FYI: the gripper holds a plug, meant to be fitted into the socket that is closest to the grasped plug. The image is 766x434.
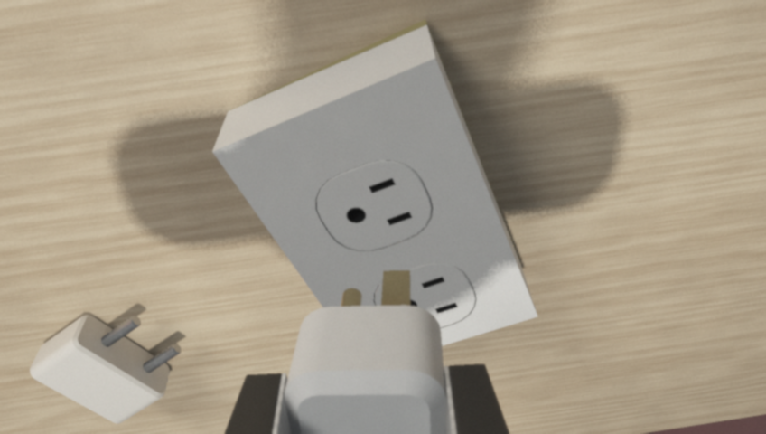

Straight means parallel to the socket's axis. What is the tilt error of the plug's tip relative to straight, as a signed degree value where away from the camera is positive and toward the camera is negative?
+7.3°
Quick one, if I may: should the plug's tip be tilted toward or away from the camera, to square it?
Toward
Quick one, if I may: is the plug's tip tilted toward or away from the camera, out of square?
Away
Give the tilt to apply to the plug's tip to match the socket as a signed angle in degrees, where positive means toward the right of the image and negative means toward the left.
-3.7°
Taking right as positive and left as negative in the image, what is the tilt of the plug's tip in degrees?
3.7°
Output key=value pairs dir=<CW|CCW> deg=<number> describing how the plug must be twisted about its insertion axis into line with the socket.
dir=CCW deg=20.4
